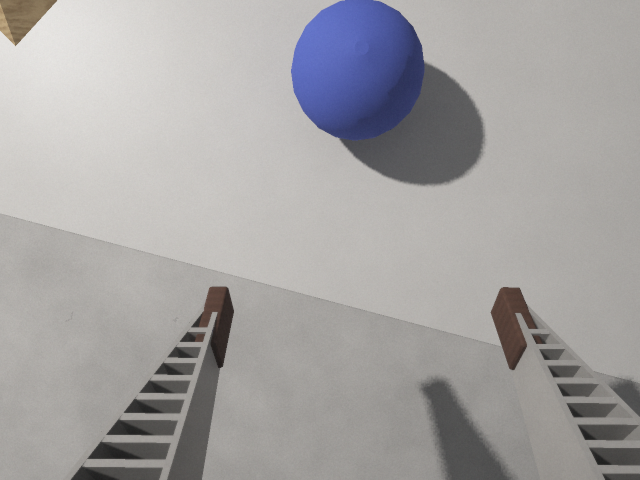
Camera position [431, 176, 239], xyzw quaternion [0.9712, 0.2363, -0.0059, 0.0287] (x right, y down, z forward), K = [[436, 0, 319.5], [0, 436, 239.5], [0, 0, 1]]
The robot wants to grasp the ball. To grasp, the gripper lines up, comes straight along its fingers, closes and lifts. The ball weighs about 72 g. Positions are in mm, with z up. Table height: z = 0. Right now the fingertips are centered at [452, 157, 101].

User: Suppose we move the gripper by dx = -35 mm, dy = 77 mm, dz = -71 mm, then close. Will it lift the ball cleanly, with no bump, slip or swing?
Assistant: Yes.

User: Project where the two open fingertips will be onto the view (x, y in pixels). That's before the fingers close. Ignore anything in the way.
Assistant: [272, 94] and [450, 92]

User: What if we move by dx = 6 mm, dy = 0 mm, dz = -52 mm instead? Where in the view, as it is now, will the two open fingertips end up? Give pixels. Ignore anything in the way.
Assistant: [270, 283] and [462, 283]

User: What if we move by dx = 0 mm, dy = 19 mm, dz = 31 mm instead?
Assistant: [236, 257] and [579, 257]
